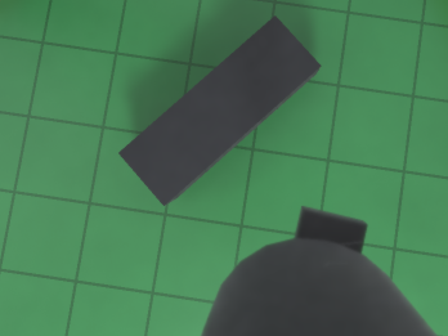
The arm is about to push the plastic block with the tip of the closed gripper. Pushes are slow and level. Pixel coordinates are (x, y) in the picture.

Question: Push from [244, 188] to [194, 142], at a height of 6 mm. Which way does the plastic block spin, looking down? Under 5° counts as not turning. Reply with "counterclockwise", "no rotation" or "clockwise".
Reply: clockwise
